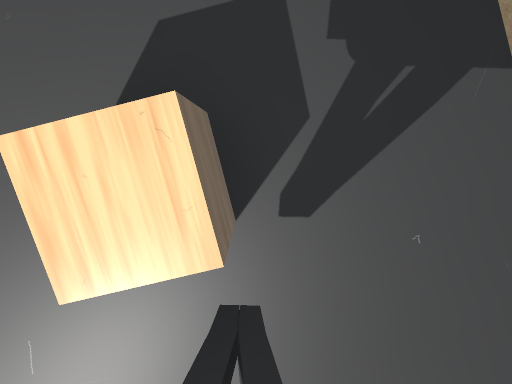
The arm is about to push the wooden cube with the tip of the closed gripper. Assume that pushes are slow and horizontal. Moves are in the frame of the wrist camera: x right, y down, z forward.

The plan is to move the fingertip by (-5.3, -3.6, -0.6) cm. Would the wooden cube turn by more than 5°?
Yes.

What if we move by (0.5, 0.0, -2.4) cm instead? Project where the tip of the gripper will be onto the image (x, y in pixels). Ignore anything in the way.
(250, 346)

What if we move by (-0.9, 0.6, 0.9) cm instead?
(222, 321)

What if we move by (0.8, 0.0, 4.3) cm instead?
(257, 286)

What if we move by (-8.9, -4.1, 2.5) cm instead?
(76, 221)
